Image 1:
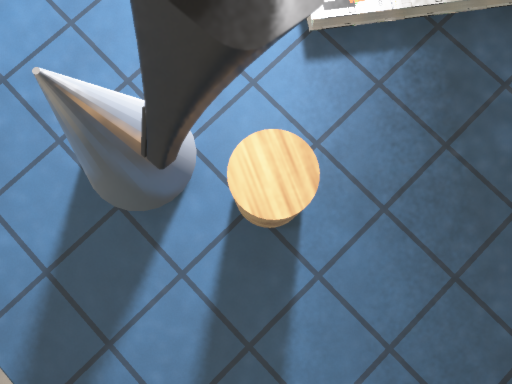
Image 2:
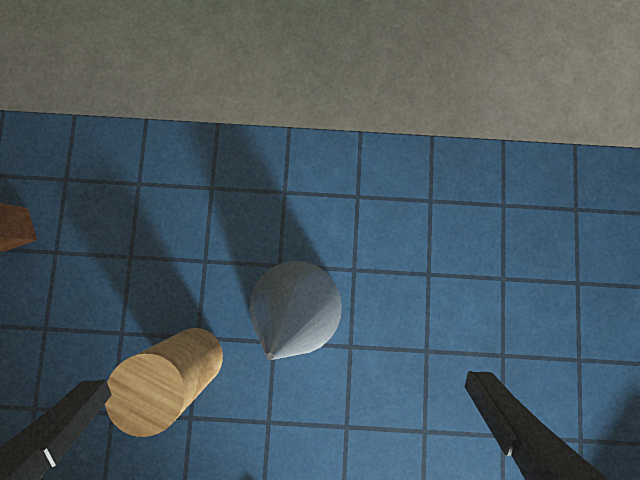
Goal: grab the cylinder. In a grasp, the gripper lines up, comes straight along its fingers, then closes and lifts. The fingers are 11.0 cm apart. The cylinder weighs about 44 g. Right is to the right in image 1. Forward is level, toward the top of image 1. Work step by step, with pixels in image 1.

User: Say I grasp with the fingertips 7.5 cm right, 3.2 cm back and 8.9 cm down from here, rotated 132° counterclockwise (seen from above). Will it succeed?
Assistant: Open fingertips: [262, 86] and [265, 296]
Their height above the table: 2.6 cm
Way in: clear.
The fingers overlap it by 3.5 cm from their tips.
Width at the pads: 3.9 cm
Once gripped, the pads press on it about 5° from head-on.
Weight: about 44 g
Center of mass: [271, 184]
The pads can hold that.
Answer: Yes
